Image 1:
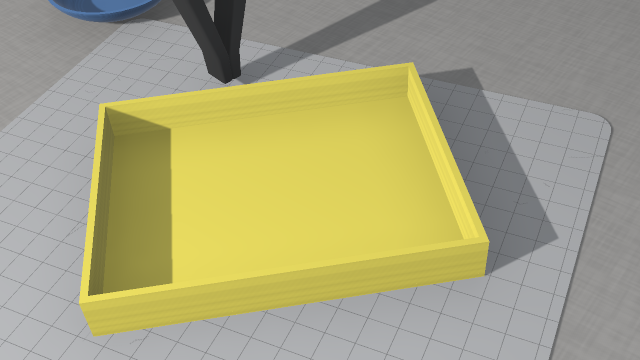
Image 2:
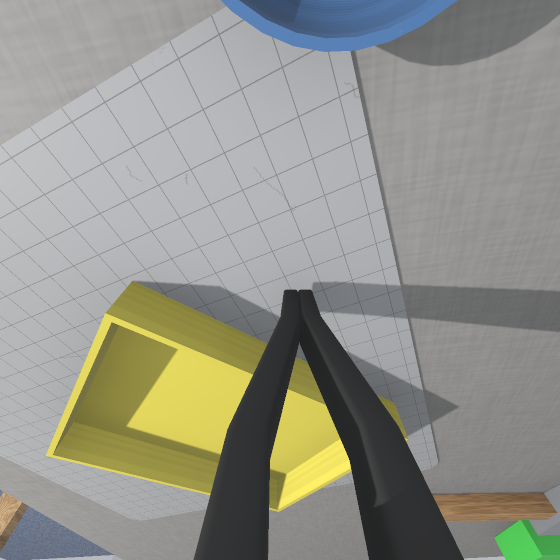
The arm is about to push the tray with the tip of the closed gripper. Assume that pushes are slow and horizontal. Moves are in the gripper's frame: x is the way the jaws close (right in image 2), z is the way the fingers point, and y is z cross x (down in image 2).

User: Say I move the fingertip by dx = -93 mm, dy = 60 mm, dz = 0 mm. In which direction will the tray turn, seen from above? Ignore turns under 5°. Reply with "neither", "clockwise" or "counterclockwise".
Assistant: counterclockwise

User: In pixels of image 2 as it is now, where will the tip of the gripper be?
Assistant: [155, 377]

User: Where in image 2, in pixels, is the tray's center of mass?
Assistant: [227, 419]
